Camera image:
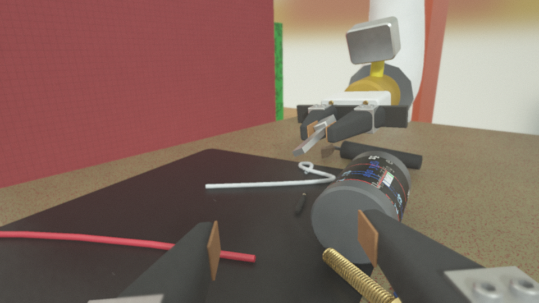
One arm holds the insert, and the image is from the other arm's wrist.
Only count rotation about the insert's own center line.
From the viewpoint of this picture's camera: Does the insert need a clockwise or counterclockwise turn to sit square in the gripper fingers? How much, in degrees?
clockwise, 23 degrees
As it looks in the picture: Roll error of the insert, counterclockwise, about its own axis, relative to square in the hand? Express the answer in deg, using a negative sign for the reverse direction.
23
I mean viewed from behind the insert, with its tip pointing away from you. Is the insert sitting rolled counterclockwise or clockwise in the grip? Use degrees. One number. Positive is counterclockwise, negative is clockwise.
-23
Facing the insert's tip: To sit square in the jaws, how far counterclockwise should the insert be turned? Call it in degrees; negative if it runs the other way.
-23
